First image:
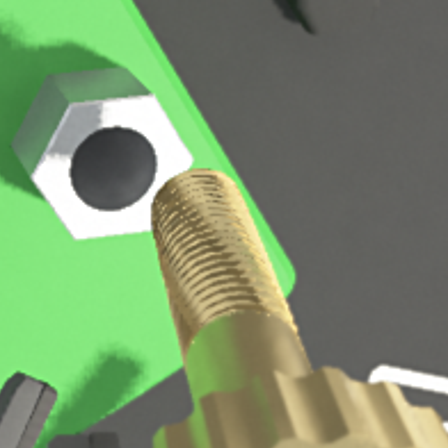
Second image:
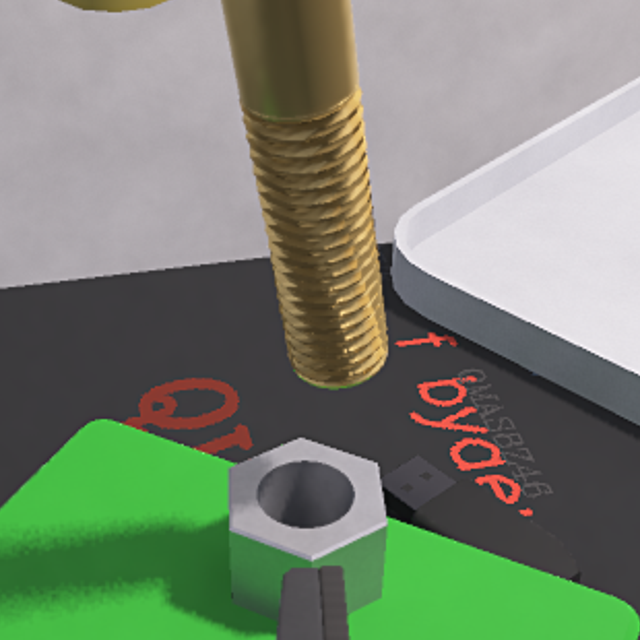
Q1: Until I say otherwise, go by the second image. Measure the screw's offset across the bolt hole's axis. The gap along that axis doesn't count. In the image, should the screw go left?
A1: Yes

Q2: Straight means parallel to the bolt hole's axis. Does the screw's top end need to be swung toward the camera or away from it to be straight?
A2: The top end needs to be swung away from the camera.

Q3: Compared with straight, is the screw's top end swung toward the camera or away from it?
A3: The top end is swung toward the camera.

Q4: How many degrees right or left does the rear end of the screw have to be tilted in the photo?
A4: 8° right.

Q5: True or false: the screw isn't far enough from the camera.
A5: False
